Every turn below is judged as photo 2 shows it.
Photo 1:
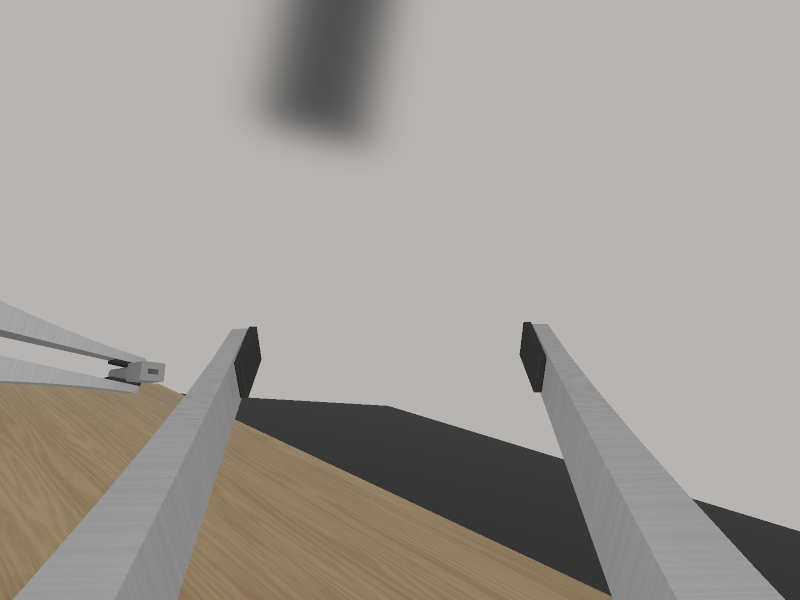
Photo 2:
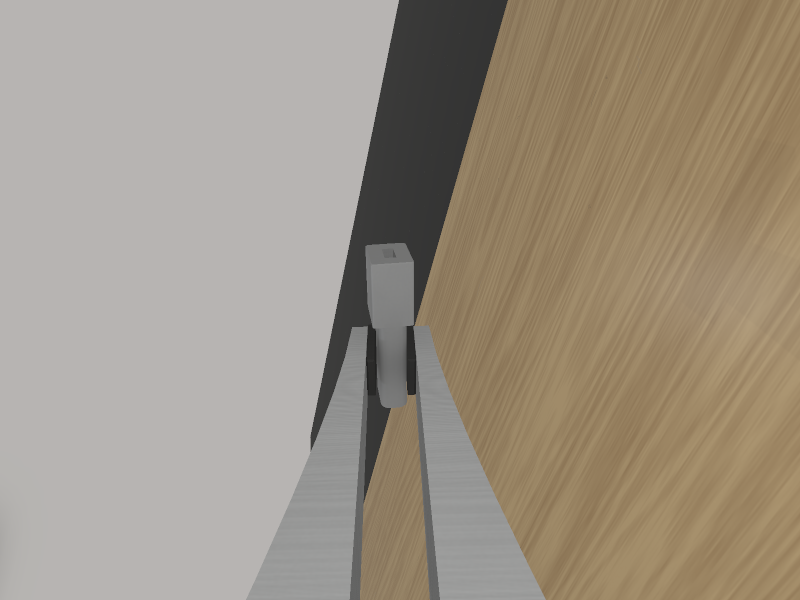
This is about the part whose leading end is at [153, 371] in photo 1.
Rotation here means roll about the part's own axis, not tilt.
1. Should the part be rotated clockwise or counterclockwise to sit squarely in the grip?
clockwise
